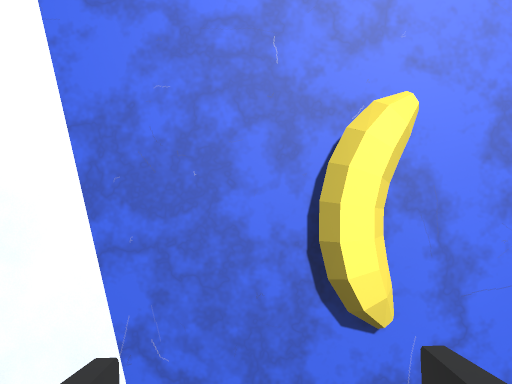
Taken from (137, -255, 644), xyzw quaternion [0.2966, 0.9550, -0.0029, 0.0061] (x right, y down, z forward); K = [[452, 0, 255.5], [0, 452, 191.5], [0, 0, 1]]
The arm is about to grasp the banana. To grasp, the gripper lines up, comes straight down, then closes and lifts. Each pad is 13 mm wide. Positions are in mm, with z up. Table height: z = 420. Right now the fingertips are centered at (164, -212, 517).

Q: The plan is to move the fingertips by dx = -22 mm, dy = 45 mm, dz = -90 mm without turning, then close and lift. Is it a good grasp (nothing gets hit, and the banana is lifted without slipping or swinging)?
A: No
